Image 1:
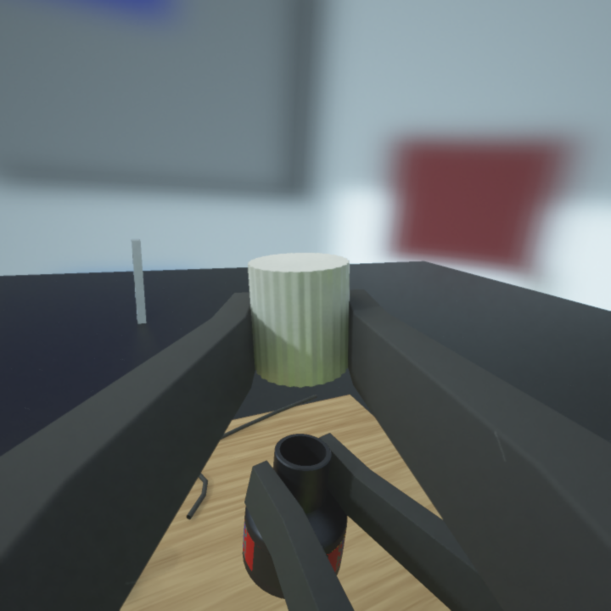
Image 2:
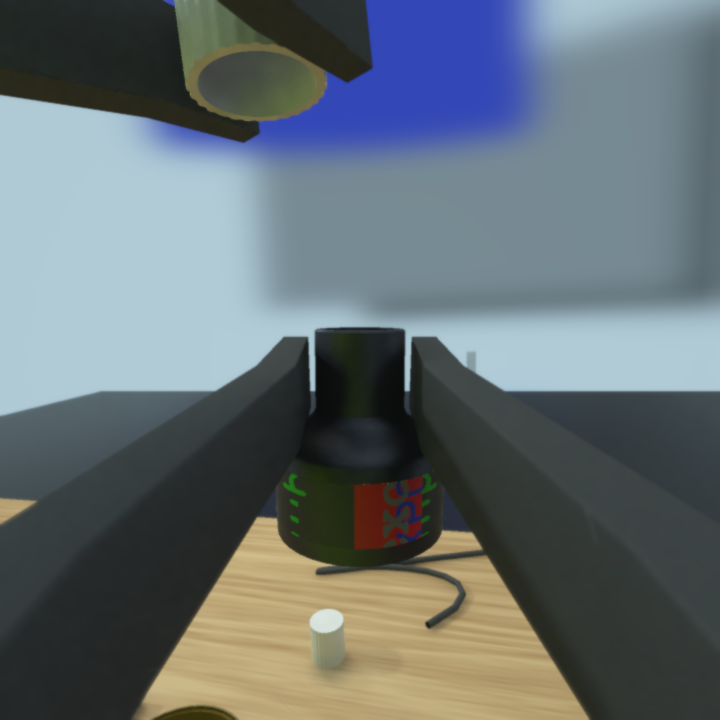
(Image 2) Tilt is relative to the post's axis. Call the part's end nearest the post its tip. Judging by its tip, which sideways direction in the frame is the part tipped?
Right
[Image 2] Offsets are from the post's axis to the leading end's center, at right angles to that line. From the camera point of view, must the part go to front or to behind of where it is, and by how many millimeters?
To behind, 14 mm
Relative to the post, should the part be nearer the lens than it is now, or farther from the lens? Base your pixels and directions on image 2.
Farther
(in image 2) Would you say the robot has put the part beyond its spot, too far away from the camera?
No
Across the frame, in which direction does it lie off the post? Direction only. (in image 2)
left
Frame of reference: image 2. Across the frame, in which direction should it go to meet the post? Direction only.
right
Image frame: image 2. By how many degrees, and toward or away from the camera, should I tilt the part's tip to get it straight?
3.2 degrees, away from the camera.
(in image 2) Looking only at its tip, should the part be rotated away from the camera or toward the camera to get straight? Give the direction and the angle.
Away from the camera, 3.2°
